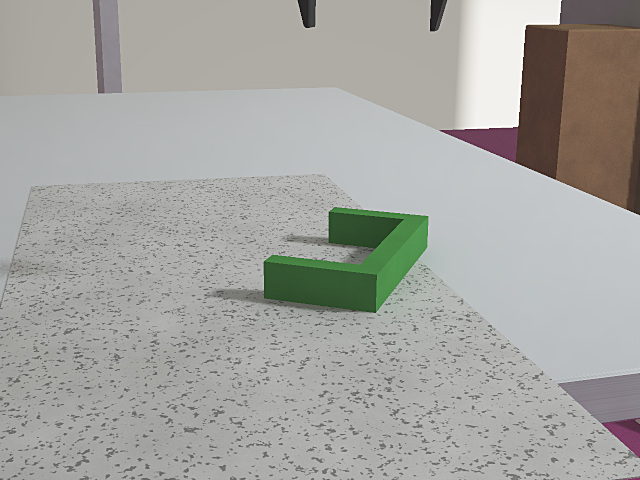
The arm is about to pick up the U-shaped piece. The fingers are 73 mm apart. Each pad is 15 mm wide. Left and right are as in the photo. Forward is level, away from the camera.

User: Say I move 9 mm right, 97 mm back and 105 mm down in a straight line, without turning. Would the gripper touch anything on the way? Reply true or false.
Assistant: false
